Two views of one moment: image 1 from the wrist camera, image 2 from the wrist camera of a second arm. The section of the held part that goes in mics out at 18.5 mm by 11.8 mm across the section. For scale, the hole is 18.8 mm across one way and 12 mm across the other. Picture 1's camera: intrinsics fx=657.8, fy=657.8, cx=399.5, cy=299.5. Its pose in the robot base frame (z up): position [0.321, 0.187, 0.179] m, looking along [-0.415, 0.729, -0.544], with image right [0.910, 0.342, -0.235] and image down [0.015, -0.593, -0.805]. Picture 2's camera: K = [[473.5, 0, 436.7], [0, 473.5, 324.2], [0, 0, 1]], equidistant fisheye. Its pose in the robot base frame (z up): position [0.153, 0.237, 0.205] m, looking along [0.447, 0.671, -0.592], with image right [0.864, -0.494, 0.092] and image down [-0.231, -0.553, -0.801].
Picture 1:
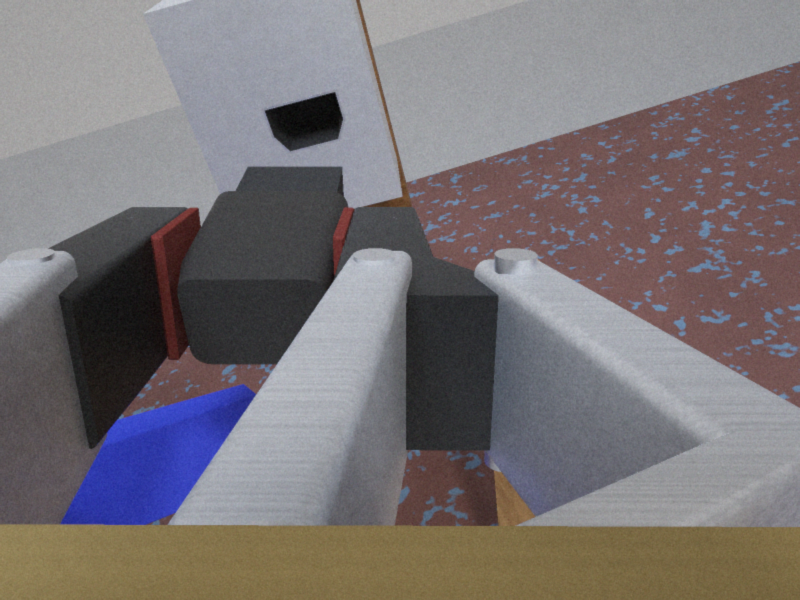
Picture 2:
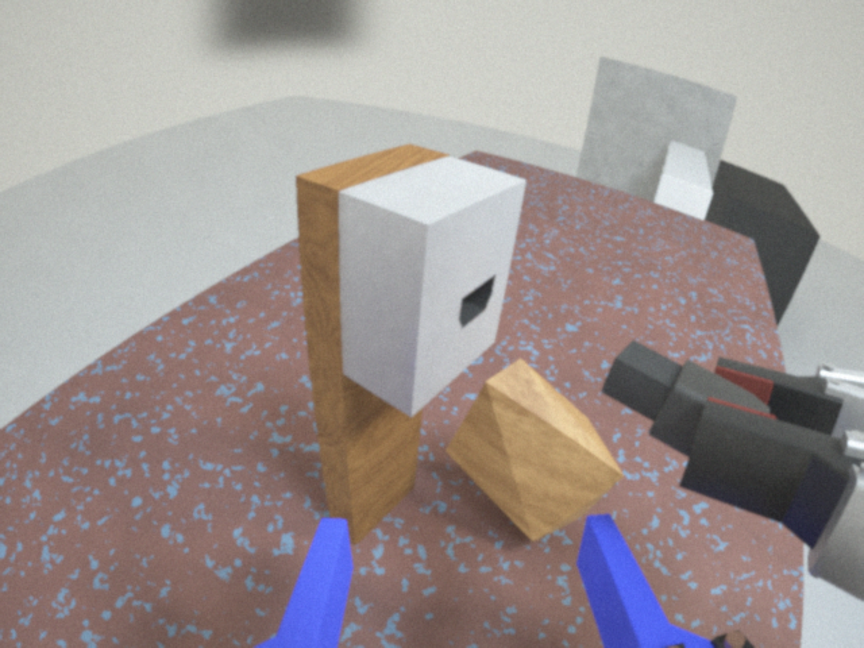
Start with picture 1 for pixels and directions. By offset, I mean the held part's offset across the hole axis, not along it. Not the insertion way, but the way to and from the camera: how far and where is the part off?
1 mm too close to the camera
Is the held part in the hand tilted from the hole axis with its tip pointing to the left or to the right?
right
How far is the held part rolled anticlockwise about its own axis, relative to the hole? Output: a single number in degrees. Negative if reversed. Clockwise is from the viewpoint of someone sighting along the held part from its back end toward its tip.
-13.4
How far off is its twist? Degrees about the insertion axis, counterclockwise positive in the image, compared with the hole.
-13.4
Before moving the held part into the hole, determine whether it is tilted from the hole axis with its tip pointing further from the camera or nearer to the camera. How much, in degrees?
nearer, 1.8°
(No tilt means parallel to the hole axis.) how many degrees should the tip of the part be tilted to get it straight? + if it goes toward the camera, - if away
-1.8°
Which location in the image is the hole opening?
[307, 123]
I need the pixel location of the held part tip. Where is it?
[297, 193]
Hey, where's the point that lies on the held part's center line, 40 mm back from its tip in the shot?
[261, 307]
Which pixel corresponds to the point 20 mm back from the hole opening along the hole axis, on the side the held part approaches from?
[301, 151]
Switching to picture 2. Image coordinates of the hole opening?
[476, 302]
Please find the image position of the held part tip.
[616, 366]
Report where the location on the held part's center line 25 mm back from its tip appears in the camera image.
[695, 409]
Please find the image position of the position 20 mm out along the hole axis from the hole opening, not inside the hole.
[535, 330]
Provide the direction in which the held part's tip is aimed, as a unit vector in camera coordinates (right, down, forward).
[-0.76, -0.44, 0.48]
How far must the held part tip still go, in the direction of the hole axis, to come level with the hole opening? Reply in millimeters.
45 mm
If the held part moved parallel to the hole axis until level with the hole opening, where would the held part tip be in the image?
[478, 300]
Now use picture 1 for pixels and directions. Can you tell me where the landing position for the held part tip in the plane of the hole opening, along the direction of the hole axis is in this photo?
[310, 121]
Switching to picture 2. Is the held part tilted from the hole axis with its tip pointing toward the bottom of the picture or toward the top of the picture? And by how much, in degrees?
up, 2.2°
